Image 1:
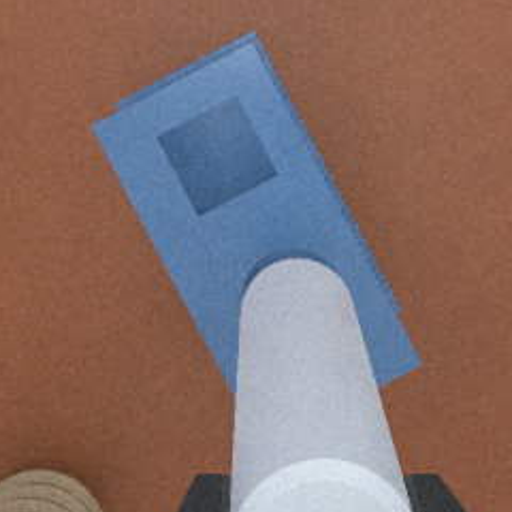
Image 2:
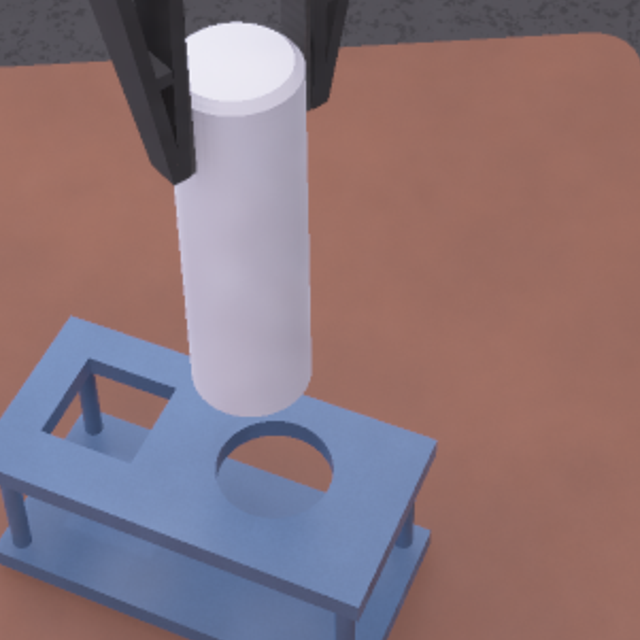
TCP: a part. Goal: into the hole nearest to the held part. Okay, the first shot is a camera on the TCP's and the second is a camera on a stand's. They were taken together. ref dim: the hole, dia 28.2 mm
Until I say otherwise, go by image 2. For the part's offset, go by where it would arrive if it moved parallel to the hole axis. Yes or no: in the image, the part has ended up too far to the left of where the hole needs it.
Yes
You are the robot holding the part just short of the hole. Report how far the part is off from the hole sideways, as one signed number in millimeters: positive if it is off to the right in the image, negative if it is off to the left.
-4.1 mm
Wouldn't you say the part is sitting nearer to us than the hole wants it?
No
